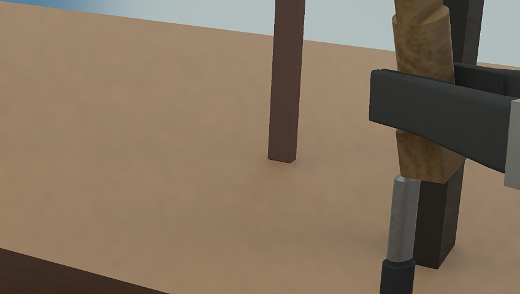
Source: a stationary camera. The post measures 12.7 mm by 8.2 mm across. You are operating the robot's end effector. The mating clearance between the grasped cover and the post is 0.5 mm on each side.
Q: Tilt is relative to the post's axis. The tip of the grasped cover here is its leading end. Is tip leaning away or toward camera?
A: away
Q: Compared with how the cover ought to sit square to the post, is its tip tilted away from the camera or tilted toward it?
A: Away from the camera
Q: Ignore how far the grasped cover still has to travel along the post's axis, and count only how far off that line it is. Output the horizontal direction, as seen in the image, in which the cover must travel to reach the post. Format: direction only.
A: left
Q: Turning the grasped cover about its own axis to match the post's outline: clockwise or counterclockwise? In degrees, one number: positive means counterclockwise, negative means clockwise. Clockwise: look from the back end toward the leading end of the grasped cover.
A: -16
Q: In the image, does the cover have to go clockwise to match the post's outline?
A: Yes.
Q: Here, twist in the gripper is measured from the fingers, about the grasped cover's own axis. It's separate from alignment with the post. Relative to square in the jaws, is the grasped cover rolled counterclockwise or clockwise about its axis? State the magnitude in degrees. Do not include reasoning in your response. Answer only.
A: 16° counterclockwise
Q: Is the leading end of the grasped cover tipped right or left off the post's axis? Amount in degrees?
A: 10° right
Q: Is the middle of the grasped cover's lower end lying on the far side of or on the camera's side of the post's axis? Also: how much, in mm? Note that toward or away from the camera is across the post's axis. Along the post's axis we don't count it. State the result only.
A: 9.2 mm to the camera's side
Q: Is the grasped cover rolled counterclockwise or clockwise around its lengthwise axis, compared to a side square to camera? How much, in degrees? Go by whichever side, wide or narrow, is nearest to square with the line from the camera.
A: 27° clockwise
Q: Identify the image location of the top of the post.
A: [407, 173]
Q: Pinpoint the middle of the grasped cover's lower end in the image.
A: [434, 166]
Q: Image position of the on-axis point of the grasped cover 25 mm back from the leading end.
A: [429, 111]
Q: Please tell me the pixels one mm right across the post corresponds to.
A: 2.4
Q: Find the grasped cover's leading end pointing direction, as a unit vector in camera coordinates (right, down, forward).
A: [0.17, 0.88, 0.44]
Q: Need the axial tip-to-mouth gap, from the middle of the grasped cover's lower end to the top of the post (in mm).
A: 7.2
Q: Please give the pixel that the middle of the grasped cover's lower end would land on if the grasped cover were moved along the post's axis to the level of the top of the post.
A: [432, 183]
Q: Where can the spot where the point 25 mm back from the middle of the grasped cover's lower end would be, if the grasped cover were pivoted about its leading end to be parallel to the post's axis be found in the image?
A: [441, 107]
